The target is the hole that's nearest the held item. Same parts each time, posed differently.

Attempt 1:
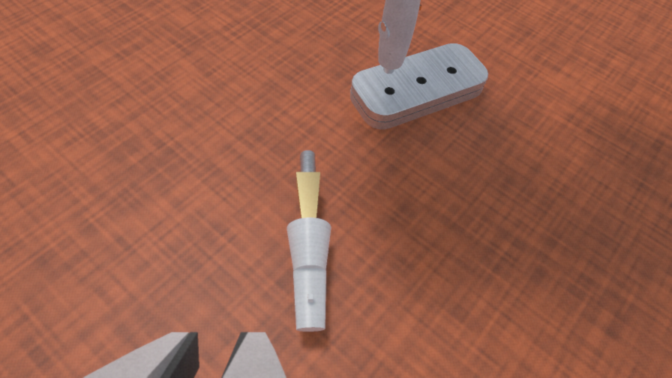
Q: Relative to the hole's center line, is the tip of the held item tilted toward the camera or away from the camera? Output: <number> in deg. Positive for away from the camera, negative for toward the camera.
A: 0
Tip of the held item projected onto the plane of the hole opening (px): [384, 91]
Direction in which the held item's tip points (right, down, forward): [-0.06, 0.55, 0.83]

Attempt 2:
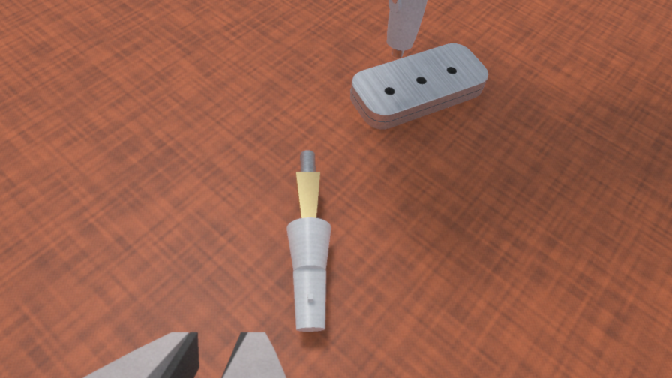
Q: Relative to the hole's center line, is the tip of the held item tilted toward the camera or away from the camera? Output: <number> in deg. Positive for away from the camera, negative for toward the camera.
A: -10
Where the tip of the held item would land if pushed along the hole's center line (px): [387, 97]
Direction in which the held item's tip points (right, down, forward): [-0.10, 0.68, 0.73]

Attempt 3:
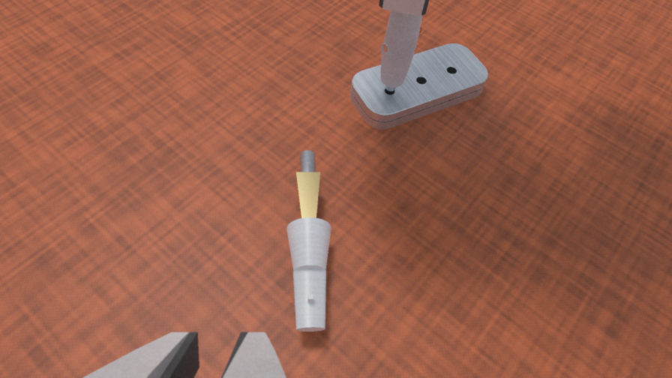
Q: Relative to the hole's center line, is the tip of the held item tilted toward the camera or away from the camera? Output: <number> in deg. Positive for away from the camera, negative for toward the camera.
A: 0
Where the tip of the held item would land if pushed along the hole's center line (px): [389, 90]
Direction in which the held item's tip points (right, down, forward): [-0.06, 0.55, 0.83]

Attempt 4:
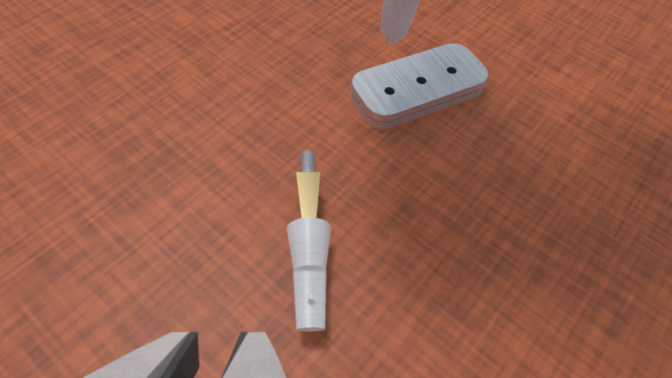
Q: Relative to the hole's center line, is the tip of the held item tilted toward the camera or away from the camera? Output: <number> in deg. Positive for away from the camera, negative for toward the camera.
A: 3
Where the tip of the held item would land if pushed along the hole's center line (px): [381, 89]
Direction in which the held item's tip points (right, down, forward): [-0.09, 0.49, 0.86]
